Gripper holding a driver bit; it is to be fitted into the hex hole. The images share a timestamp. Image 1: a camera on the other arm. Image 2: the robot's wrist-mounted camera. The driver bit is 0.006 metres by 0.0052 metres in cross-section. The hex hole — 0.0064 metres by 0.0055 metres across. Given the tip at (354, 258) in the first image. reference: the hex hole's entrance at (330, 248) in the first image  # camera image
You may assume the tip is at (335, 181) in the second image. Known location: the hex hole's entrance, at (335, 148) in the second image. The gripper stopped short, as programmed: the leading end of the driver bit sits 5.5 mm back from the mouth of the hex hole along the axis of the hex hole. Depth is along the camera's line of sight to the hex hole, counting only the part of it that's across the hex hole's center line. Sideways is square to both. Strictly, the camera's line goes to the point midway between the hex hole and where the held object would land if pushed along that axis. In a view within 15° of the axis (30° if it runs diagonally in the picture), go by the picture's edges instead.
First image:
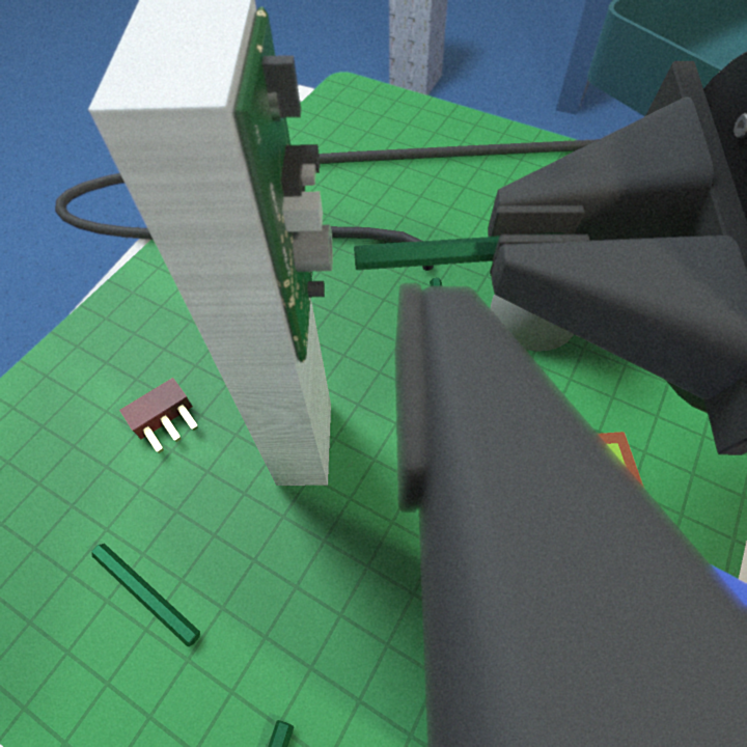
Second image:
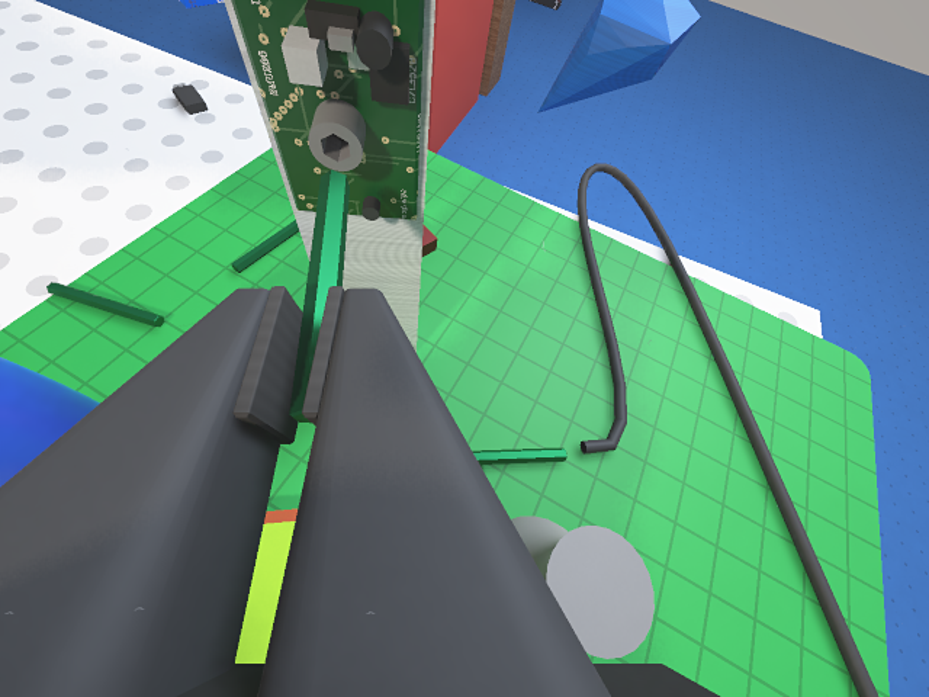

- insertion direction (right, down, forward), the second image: [-0.03, -0.88, 0.47]
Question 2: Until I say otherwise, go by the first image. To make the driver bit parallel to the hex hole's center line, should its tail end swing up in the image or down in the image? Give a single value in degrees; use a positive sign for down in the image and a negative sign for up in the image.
2
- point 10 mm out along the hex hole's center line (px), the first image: (372, 247)
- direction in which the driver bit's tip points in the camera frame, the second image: [-0.09, -0.88, 0.47]
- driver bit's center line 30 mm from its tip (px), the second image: (323, 296)
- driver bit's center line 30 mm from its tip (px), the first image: (476, 250)
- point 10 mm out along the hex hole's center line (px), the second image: (329, 180)
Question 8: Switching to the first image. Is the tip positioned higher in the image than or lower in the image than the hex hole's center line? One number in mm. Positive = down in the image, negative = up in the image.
3
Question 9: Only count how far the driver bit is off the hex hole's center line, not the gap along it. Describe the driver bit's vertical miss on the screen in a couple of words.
Too far down
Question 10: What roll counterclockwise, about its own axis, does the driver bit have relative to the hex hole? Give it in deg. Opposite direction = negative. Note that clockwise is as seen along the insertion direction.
8
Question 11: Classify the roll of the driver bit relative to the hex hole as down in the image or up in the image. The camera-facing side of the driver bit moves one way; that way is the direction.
down
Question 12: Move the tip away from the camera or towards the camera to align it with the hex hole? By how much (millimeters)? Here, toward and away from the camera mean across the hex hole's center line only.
towards, 3 mm
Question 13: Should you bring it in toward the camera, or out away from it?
In toward the camera
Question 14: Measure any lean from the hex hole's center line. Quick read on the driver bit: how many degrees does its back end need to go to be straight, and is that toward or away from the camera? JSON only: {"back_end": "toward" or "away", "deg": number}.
{"back_end": "toward", "deg": 2}
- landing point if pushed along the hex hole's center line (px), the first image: (332, 258)
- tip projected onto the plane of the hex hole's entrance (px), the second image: (339, 164)
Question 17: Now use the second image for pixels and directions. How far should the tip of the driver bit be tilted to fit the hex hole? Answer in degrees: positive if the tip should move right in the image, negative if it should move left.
+3°
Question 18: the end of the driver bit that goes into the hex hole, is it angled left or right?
left
